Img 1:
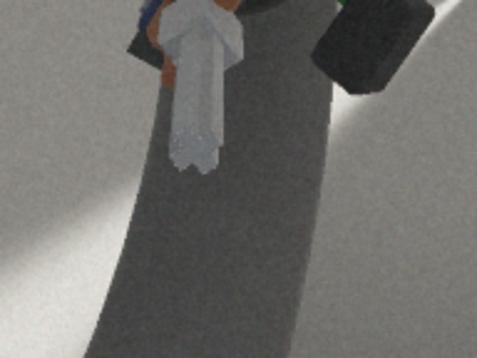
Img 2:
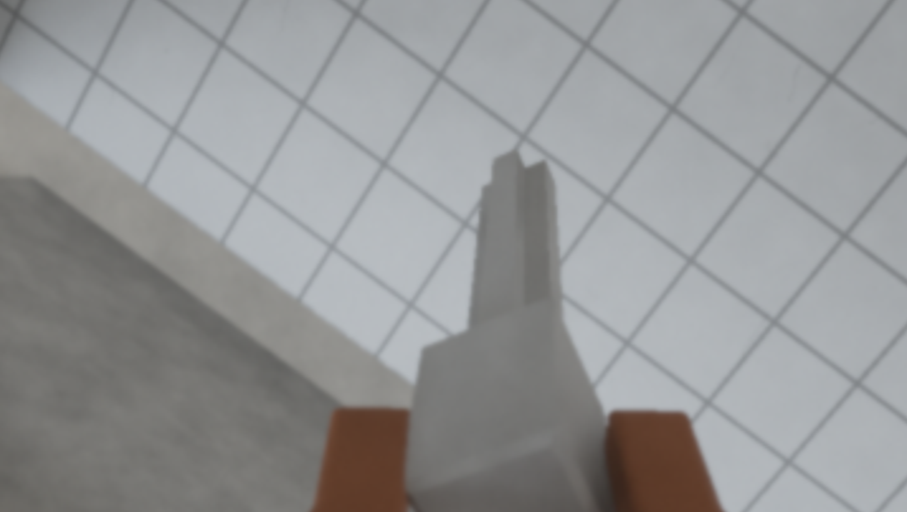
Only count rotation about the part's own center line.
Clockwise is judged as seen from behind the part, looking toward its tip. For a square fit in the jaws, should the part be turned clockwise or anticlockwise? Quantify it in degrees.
26° clockwise

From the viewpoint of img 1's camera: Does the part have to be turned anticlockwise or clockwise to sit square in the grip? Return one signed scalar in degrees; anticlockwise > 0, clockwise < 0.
26

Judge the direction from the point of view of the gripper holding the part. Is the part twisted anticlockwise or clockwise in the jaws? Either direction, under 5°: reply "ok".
Anticlockwise
